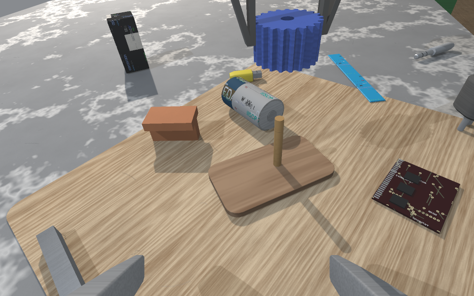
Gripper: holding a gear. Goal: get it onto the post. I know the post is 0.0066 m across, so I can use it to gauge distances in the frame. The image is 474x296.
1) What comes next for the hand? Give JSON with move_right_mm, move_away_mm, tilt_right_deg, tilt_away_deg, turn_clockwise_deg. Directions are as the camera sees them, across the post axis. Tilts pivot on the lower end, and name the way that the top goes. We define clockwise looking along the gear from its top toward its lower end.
{"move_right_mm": -1.6, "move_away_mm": 0.9, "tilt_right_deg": 0, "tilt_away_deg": 0, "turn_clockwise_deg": 0}
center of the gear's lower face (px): [285, 58]
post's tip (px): [279, 118]
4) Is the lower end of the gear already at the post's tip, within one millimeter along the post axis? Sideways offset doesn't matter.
no
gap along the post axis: 43 mm
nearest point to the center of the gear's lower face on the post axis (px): [282, 57]
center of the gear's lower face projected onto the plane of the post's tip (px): [281, 119]
